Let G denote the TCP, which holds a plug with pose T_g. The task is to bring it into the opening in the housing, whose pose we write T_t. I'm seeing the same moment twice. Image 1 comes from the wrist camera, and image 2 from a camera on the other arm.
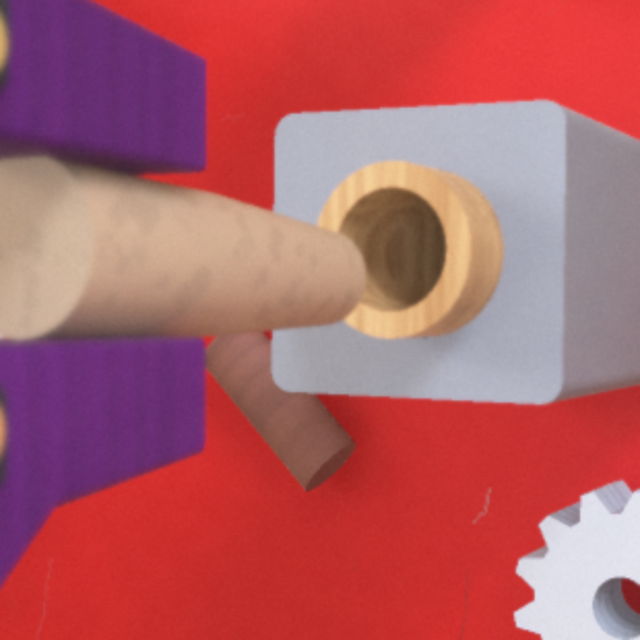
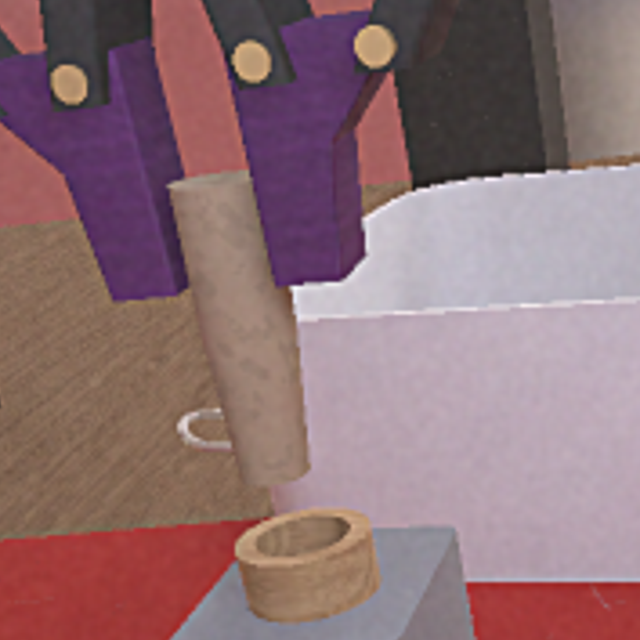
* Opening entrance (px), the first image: (390, 249)
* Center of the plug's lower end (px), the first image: (324, 277)
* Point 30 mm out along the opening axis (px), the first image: (227, 234)
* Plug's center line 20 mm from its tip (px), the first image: (203, 265)
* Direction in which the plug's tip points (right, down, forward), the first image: [0.41, 0.04, 0.91]
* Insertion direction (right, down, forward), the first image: [0.39, 0.01, 0.92]
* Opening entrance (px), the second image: (302, 535)
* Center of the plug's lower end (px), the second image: (275, 473)
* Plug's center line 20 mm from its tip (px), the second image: (250, 337)
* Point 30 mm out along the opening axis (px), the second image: (257, 333)
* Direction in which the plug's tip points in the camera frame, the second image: [0.09, 0.91, 0.40]
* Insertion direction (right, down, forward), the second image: [0.13, 0.90, 0.41]
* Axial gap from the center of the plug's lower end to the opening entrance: 8.6 mm
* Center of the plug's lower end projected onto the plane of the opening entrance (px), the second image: (288, 527)
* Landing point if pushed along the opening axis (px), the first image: (364, 279)
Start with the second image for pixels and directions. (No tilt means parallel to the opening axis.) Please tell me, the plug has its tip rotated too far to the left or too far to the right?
Too far to the left.
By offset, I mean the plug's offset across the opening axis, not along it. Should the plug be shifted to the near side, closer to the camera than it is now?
Yes
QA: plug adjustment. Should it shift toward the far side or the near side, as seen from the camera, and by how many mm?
Near side, 4.2 mm
